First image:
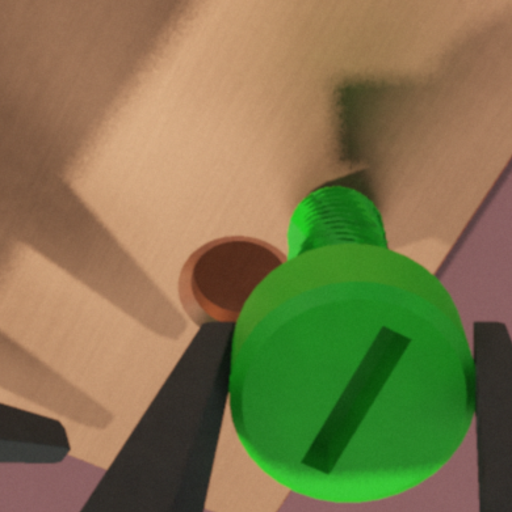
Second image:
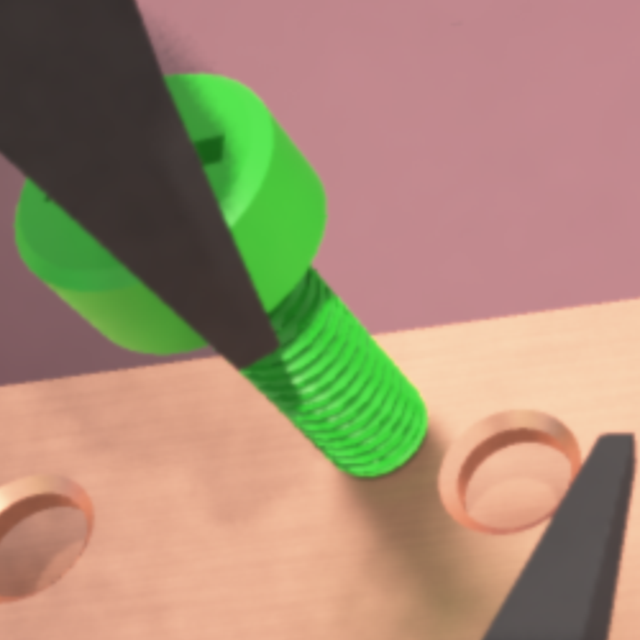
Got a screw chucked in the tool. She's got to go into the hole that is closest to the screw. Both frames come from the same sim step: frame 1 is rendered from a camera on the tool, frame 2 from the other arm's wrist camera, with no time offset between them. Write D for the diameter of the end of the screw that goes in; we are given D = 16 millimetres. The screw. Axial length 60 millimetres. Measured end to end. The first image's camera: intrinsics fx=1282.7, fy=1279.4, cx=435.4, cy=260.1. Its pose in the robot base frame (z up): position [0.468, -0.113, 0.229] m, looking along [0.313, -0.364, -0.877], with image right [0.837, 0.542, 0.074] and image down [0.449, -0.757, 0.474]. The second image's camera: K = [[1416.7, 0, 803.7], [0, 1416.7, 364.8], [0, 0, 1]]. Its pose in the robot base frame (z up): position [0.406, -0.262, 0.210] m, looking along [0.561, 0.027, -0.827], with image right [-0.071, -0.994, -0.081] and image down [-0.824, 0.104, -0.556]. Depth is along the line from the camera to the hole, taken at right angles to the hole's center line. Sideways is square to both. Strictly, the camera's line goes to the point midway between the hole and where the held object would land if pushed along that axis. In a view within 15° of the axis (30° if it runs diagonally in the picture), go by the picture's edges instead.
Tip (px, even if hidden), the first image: [335, 230]
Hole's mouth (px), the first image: [239, 289]
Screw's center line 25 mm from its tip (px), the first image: [342, 289]
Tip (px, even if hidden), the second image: [379, 430]
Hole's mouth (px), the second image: [510, 470]
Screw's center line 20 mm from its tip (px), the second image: [312, 358]
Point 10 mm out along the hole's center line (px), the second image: [491, 434]
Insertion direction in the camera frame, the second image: [0.08, 0.56, 0.83]
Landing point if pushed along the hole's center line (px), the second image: [384, 438]
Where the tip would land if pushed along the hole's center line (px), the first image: [335, 224]
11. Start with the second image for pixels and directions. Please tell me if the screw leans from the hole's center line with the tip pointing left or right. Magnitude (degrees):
7° right
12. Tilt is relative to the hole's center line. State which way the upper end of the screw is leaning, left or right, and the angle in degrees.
Left, 7 degrees
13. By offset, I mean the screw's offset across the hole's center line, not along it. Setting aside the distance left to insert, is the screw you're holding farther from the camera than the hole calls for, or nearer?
Farther
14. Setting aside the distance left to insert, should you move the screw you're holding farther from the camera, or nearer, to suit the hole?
Nearer
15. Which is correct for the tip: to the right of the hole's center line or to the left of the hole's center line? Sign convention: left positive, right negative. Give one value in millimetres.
13.1
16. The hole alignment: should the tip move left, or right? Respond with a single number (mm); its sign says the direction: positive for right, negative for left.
13.1
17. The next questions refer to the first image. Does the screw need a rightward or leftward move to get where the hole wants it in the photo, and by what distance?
Leftward, 15.3 mm
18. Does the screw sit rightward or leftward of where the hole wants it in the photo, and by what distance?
Rightward, 15.3 mm
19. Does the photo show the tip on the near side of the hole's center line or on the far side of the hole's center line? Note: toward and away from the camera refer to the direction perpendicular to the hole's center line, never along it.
Near side
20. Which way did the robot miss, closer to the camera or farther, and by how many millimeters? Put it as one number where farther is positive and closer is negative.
-13.5 mm
